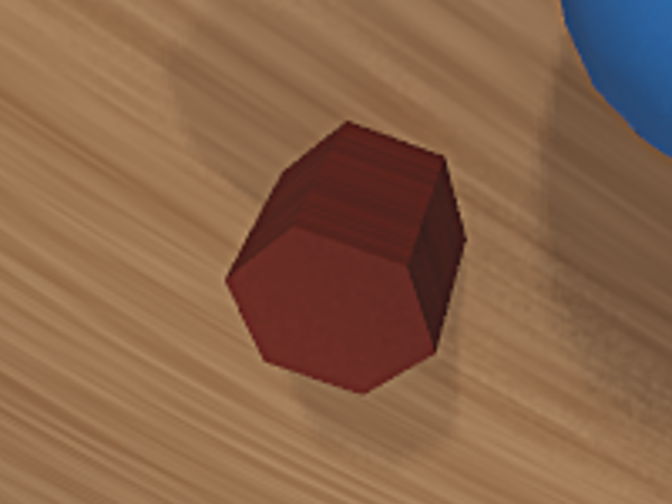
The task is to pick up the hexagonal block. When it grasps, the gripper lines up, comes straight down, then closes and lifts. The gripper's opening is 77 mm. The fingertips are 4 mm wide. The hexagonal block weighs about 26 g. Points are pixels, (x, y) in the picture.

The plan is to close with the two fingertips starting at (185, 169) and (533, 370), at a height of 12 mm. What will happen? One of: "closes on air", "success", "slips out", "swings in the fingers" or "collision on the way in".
success
